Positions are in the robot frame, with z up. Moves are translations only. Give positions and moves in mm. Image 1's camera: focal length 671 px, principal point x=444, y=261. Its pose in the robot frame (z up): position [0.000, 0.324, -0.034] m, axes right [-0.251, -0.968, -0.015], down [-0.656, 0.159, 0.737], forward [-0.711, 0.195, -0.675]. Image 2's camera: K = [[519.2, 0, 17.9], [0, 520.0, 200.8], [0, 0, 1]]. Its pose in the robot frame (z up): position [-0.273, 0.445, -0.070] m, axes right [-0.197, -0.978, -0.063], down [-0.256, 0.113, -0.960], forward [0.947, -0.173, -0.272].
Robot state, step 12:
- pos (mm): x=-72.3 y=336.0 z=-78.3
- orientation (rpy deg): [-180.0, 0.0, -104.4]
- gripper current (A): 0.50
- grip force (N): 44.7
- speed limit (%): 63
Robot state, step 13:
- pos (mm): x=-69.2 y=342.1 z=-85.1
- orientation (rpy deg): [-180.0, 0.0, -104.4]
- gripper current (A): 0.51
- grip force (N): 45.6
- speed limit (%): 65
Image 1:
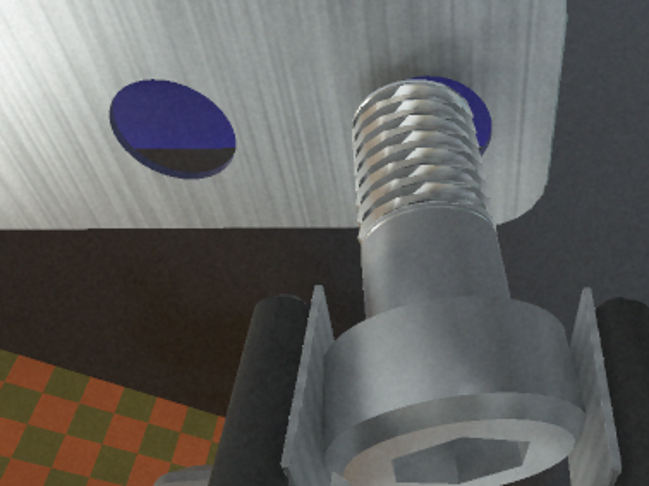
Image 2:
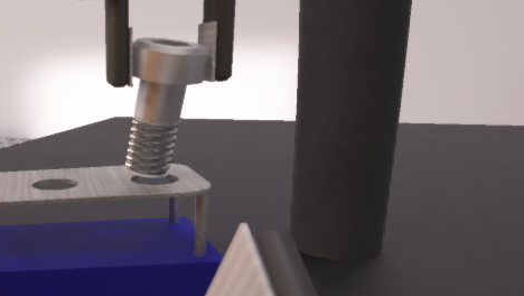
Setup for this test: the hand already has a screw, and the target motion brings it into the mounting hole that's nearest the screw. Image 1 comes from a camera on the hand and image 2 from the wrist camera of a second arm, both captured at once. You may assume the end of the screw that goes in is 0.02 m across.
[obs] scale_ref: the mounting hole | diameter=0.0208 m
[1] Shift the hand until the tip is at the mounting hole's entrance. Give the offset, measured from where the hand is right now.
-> x=-4.1 y=-1.9 z=-3.0
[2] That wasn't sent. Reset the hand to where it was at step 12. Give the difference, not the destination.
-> x=-3.1 y=-6.1 z=6.8
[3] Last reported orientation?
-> [-180.0, 0.0, -104.4]
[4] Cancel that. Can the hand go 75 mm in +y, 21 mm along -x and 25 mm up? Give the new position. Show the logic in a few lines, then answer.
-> Now at x=-69.2 y=342.1 z=-85.1
Move by x=-21.0 y=75.0 z=25.0
x: -69.2 - 21.0 = -90.2
y: 342.1 + 75.0 = 417.1
z: -85.1 + 25.0 = -60.1
Final answer: x=-90.2 y=417.1 z=-60.1
